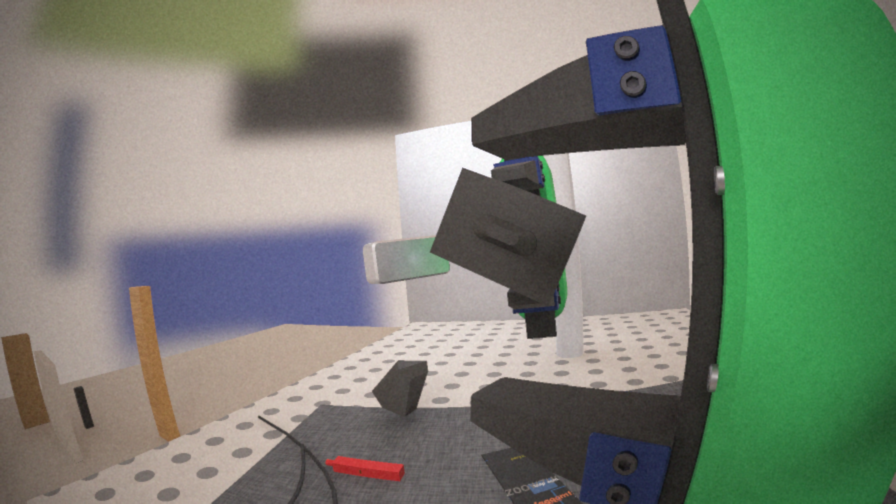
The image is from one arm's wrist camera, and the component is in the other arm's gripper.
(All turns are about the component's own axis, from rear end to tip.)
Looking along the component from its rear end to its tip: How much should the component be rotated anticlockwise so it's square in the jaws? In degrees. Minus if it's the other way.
-30
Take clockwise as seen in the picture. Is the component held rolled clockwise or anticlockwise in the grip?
clockwise
